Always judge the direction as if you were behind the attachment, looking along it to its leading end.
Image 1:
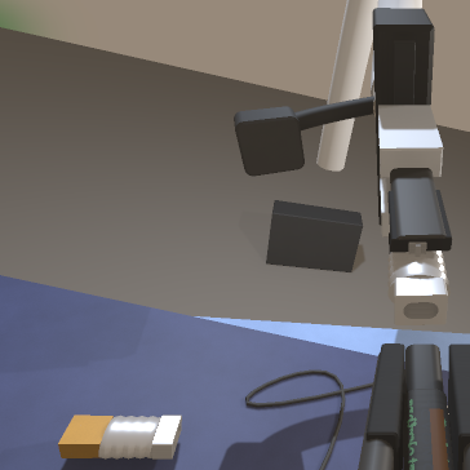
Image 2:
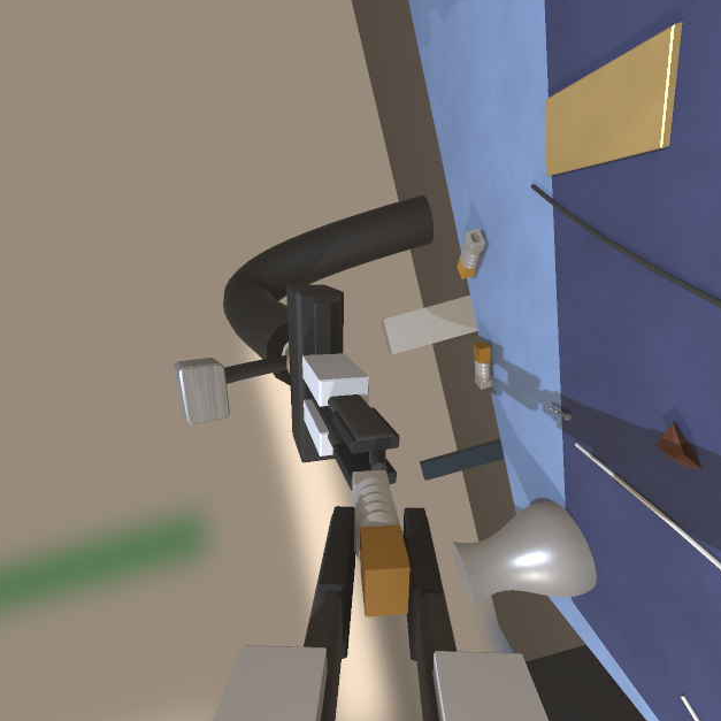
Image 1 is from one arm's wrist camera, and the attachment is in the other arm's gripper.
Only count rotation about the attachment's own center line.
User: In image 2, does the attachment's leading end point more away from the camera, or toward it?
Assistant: Away
